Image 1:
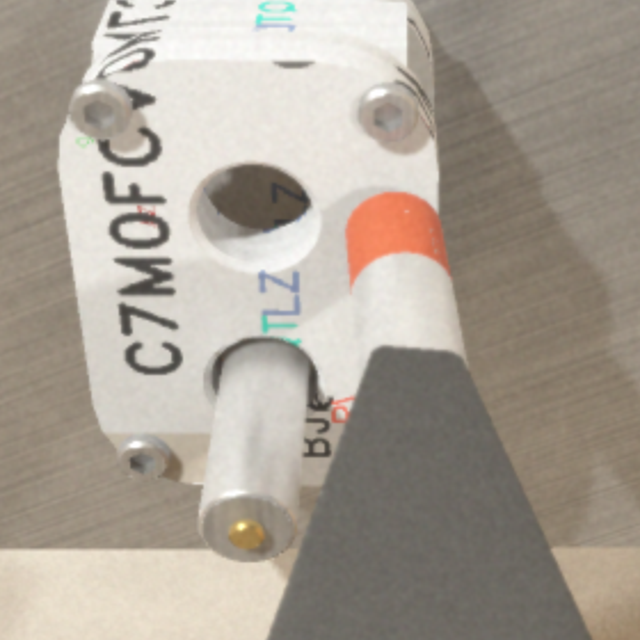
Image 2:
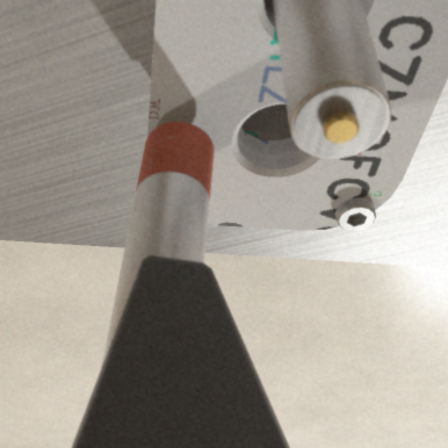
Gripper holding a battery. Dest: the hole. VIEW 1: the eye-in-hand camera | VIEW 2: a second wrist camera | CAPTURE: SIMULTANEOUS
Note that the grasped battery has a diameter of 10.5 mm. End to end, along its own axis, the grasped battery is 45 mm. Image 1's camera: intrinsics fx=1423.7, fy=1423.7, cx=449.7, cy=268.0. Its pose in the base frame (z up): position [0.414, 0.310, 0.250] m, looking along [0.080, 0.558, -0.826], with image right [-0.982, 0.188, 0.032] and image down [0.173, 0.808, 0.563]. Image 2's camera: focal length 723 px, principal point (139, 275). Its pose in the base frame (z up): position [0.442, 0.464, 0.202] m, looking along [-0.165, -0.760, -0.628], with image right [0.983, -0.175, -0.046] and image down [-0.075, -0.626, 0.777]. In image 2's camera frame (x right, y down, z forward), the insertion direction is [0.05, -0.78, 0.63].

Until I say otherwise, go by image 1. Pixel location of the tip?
(393, 229)
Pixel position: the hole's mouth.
(254, 218)
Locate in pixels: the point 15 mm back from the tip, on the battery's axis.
(405, 314)
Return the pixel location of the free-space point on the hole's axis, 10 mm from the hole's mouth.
(247, 269)
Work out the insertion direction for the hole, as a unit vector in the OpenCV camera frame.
[-0.03, -0.56, 0.83]
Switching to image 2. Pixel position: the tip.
(179, 148)
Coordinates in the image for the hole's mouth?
(280, 141)
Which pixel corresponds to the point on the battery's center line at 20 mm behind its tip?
(165, 243)
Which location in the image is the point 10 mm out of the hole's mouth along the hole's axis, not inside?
(285, 187)
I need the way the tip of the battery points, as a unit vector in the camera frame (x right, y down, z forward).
[0.13, -0.74, 0.66]
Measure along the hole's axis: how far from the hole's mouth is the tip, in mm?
2.6 mm
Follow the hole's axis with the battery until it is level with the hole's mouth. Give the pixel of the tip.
(179, 137)
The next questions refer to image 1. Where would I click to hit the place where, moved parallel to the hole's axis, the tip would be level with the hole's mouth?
(393, 217)
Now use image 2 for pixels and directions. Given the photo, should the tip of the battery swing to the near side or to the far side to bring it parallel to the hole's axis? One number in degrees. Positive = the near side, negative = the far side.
3.1
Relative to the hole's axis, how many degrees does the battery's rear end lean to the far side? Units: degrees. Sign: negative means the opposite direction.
-3.1
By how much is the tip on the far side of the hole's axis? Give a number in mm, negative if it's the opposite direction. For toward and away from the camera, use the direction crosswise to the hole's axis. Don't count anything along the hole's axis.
-2.3
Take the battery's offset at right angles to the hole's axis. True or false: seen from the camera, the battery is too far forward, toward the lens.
True
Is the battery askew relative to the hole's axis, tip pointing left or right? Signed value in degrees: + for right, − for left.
4.3
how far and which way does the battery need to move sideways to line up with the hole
15.1 mm right
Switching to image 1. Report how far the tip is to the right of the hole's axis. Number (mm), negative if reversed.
15.2
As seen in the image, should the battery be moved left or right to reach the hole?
Left
